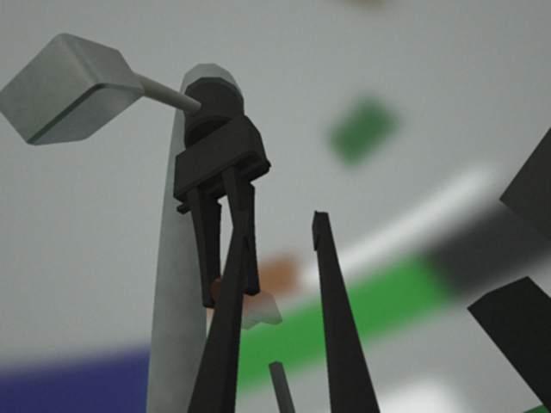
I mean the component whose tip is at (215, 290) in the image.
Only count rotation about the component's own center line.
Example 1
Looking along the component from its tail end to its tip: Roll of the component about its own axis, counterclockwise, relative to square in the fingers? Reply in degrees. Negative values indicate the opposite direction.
-12
